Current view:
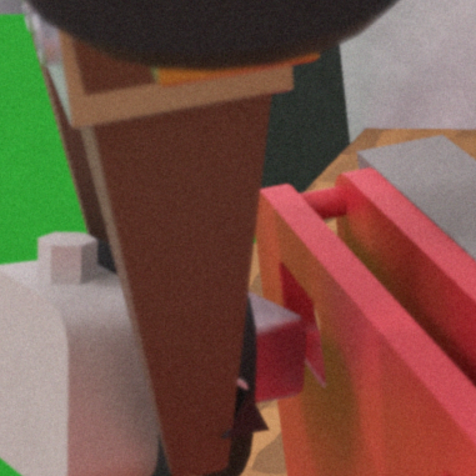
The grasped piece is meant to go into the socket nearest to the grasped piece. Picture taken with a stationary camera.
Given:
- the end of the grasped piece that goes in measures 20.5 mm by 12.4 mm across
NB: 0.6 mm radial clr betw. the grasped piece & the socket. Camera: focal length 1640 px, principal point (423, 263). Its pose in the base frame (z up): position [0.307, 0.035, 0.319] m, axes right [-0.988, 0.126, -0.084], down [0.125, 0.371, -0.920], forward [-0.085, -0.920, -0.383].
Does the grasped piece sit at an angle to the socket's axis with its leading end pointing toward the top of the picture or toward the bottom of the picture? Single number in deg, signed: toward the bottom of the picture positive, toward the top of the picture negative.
2.8
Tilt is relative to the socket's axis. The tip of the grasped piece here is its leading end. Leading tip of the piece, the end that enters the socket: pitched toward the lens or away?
Away
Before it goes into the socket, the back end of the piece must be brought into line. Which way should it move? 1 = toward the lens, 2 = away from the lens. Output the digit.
2
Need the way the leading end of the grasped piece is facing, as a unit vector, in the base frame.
[-0.85, -0.50, -0.19]
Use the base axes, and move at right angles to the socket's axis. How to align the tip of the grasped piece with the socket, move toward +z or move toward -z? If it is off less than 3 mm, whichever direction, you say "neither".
neither
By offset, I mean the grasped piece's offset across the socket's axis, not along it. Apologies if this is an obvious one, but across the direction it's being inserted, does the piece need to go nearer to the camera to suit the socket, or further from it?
further
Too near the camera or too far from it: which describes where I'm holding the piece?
Too near the camera.
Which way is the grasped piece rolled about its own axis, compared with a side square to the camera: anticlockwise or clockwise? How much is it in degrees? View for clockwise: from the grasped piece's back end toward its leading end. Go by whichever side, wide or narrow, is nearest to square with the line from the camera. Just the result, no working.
21.6° clockwise
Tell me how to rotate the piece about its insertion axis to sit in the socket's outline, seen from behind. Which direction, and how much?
Clockwise, 2.2 degrees
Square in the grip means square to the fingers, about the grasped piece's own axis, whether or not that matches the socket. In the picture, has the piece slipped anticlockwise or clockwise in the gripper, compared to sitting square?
anticlockwise
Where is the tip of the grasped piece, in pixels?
(269, 339)
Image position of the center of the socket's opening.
(301, 322)
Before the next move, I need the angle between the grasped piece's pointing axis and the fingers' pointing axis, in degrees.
75.5
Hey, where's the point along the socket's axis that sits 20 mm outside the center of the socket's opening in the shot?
(173, 350)
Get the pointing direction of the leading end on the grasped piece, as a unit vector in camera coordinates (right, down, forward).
[0.79, -0.11, 0.60]
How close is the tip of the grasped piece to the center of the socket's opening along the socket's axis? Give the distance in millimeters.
6.0 mm
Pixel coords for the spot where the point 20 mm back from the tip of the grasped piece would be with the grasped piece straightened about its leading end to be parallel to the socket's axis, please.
(138, 368)
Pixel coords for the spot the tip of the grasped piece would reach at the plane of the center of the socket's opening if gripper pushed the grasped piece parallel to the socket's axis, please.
(307, 330)
